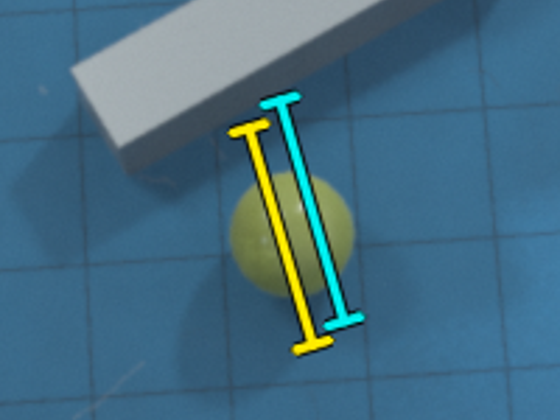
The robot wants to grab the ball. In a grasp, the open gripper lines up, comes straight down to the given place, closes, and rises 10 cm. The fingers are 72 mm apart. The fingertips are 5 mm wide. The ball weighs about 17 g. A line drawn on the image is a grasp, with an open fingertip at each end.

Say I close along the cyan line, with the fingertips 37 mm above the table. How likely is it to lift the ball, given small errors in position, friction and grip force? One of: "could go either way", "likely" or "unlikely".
unlikely
